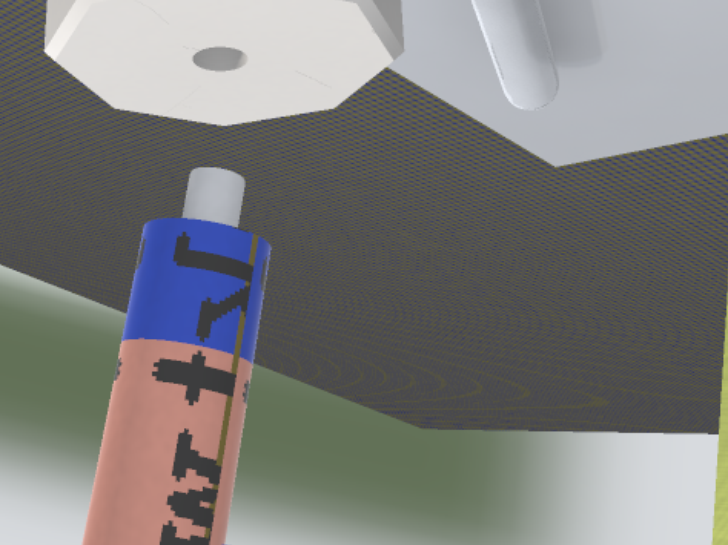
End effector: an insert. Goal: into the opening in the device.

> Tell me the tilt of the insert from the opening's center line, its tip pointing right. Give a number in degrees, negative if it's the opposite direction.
9
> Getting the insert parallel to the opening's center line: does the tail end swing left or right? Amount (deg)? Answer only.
Right, 9°
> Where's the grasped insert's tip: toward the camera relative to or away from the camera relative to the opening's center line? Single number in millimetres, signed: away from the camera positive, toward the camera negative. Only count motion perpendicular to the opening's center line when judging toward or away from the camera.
-1.9
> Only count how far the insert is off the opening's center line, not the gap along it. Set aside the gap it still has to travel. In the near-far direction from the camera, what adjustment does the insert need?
Move it farther from the camera.
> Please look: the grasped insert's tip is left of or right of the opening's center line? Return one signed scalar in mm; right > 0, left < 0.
-0.1
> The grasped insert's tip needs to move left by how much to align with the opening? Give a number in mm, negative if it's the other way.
-0.1
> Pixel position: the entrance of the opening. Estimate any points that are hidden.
(220, 59)
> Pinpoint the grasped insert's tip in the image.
(218, 176)
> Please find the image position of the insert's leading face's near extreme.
(217, 167)
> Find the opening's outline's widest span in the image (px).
55 px
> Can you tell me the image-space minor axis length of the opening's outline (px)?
24 px
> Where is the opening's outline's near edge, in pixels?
(220, 46)
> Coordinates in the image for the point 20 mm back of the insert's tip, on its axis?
(166, 468)
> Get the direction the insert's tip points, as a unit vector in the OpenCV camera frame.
[0.16, -0.93, 0.34]
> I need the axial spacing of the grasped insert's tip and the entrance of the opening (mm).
10.0 mm
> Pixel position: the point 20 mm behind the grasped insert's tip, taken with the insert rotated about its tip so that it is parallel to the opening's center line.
(217, 471)
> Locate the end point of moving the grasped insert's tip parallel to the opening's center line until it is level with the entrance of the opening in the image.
(218, 48)
